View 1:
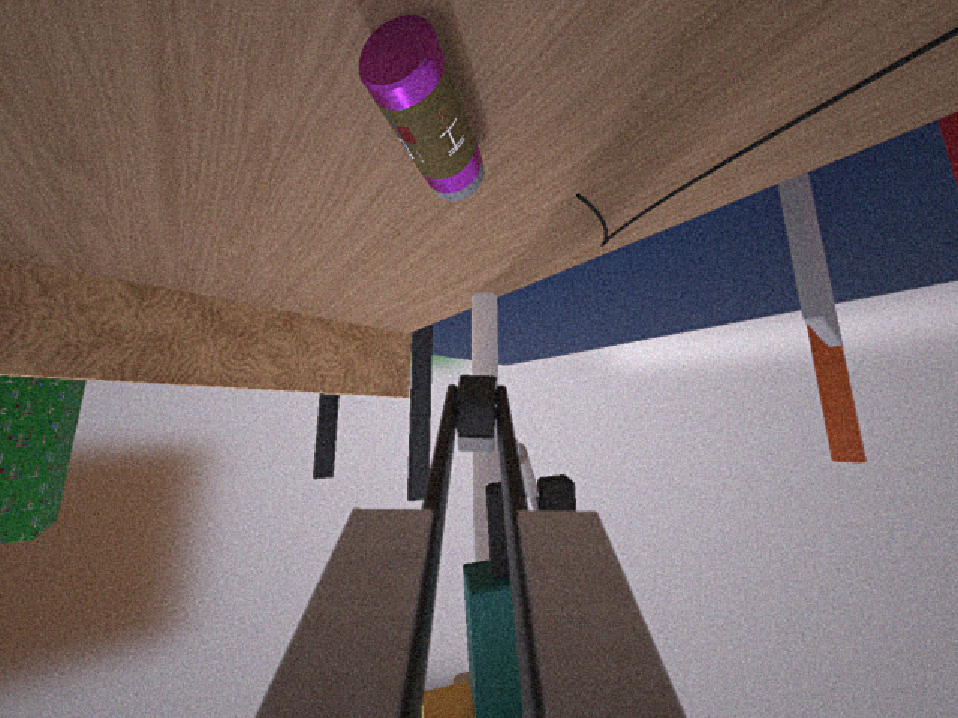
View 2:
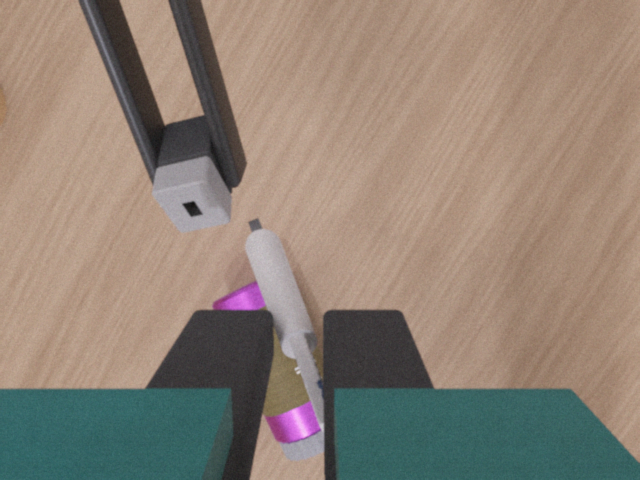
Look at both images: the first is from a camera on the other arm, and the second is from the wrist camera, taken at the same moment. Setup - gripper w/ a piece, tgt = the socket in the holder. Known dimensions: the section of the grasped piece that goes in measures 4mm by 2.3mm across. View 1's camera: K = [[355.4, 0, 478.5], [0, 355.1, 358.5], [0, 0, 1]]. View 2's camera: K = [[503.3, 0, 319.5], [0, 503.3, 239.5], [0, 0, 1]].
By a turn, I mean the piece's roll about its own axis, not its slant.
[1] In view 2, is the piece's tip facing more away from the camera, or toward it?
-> away
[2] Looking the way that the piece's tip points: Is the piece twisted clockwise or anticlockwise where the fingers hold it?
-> anticlockwise
